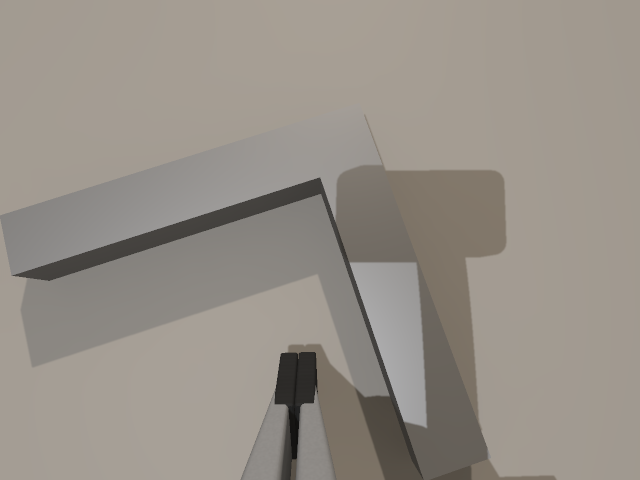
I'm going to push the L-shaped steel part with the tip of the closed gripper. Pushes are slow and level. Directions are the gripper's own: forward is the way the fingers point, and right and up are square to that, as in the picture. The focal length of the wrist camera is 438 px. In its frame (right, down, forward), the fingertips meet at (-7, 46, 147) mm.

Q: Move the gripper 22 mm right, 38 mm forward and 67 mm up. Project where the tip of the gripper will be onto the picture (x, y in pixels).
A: (354, 156)

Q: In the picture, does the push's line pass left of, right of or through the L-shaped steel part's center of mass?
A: Right of it

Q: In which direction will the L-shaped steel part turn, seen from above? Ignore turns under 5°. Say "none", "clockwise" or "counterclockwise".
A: counterclockwise

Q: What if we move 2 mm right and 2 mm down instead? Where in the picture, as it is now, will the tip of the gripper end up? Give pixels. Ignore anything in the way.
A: (304, 382)
